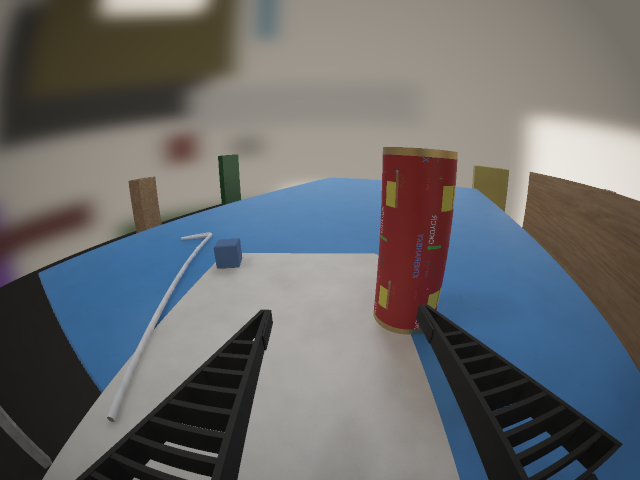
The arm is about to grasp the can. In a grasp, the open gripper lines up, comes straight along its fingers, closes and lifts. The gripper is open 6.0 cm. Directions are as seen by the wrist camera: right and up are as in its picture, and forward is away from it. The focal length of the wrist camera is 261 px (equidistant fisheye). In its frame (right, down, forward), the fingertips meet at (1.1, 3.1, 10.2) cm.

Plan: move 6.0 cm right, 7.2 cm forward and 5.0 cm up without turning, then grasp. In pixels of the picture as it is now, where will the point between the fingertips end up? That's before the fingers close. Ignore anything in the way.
(420, 211)

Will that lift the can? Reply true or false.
true

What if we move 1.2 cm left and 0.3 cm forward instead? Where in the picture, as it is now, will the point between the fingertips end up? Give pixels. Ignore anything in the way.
(316, 314)

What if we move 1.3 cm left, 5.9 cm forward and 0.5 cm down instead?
(316, 297)

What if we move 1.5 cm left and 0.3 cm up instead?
(310, 309)

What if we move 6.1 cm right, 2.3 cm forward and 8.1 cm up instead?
(450, 147)

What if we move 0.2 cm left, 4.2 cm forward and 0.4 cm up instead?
(335, 288)

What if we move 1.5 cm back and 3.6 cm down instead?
(347, 410)

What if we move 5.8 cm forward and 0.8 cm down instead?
(337, 302)

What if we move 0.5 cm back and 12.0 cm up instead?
(343, 46)
